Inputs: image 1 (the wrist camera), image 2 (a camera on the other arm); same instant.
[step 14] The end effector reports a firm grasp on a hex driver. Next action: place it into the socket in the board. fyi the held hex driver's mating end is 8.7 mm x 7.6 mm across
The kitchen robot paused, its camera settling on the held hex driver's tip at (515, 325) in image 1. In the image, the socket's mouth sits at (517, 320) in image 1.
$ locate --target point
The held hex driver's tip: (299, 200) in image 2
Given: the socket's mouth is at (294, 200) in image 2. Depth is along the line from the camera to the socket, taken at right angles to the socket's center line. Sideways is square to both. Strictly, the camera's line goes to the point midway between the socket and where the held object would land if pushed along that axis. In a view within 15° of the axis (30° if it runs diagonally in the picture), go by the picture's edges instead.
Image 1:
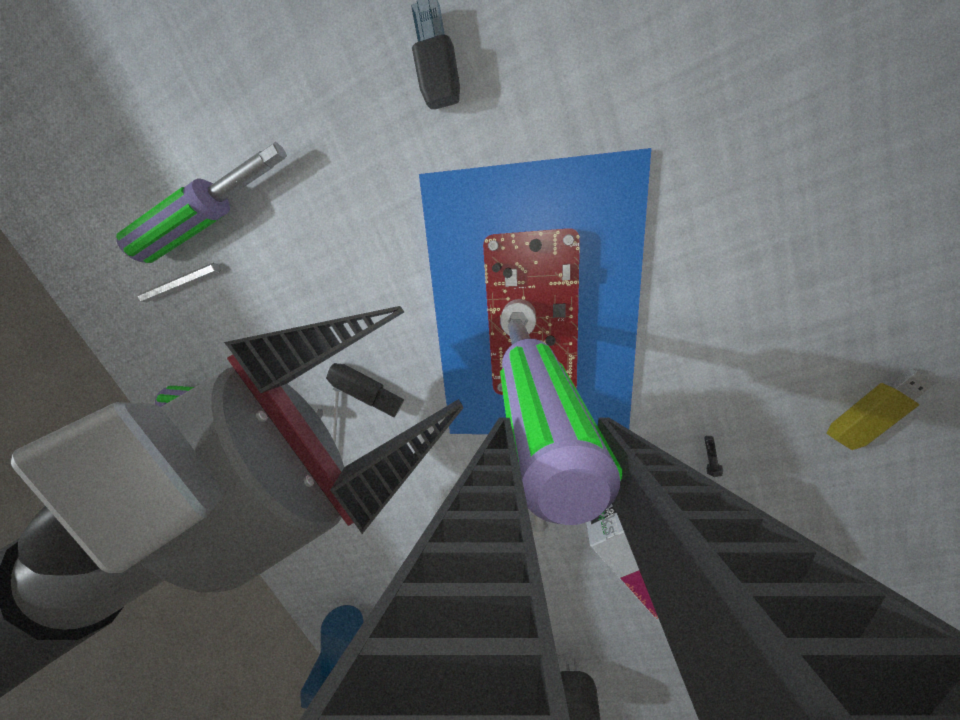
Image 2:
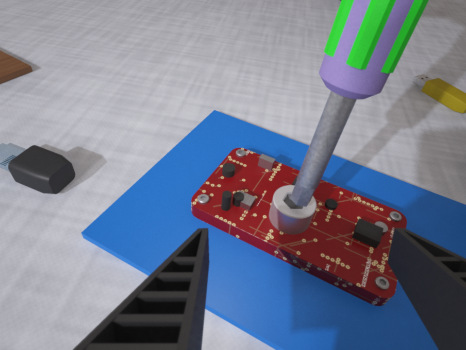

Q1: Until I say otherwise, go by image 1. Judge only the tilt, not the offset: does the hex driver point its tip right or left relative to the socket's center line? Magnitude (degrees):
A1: 9° left
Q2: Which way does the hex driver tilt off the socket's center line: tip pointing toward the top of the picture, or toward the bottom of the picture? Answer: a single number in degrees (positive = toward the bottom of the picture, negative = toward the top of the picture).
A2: -1
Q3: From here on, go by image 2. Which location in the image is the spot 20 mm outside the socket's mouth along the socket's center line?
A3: (306, 166)
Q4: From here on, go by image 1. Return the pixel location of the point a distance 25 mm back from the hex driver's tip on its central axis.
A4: (521, 341)
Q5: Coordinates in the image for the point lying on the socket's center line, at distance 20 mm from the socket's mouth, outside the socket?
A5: (515, 331)
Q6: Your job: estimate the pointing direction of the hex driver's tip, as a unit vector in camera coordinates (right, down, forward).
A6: [0.00, -0.37, 0.93]
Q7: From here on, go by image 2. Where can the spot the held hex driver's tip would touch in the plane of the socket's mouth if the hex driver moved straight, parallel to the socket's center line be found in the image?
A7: (298, 203)
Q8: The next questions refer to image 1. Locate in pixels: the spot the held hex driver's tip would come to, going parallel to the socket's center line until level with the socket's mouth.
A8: (516, 324)
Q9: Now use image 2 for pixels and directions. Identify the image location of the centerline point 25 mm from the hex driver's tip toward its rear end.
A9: (320, 150)
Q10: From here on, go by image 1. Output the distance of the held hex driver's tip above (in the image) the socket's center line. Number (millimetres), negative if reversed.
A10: -2.0
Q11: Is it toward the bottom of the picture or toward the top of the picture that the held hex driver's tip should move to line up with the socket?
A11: Up
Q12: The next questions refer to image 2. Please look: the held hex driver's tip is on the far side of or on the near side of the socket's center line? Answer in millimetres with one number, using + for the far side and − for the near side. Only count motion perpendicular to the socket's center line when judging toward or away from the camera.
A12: -1.2
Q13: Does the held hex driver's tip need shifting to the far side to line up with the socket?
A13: Yes
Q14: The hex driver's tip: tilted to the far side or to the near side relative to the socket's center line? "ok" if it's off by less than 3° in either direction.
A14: Near side
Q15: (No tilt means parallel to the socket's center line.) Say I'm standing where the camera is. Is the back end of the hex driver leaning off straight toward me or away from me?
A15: Away
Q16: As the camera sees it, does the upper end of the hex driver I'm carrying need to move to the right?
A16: No
